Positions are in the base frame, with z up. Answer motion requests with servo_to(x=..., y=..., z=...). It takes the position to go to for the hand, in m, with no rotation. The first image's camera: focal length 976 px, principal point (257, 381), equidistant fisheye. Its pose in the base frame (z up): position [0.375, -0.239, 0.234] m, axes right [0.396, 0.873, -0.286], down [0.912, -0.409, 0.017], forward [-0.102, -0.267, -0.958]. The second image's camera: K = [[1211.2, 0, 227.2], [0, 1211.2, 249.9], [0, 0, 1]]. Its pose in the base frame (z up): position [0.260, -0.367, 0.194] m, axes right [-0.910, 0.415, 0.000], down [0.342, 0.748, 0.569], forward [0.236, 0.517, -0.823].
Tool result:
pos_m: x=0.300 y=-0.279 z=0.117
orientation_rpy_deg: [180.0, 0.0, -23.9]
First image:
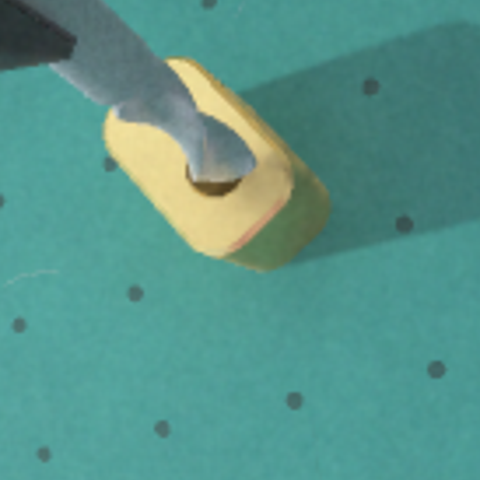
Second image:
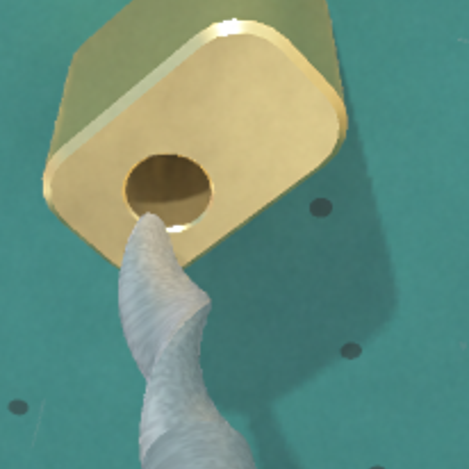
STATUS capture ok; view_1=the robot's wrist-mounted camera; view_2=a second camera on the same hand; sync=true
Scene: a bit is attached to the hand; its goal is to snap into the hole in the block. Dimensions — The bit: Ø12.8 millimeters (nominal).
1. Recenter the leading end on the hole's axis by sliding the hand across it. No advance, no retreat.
servo_to(x=0.296, y=-0.283, z=0.117)
